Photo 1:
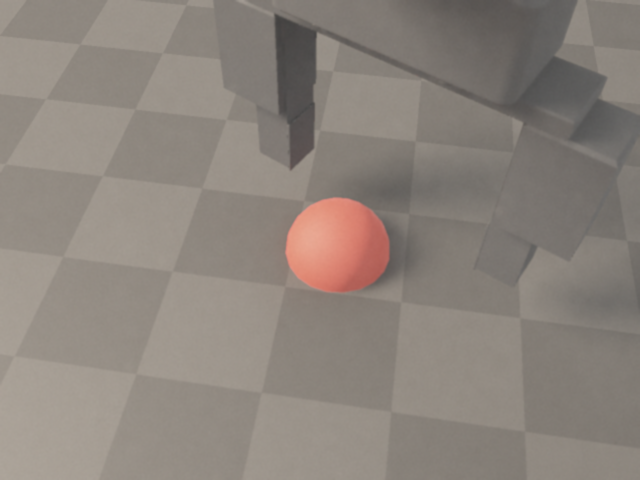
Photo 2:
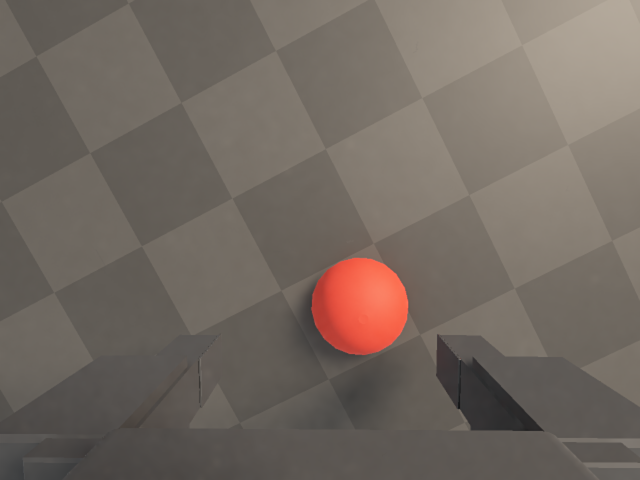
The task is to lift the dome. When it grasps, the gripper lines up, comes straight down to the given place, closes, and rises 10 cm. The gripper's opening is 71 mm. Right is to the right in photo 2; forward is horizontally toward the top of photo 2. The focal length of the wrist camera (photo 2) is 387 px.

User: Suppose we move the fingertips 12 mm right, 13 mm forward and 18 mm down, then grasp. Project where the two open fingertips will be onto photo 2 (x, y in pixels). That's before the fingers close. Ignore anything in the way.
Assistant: (265, 303) and (456, 303)

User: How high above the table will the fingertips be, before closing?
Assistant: 5 mm

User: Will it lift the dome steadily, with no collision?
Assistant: Yes
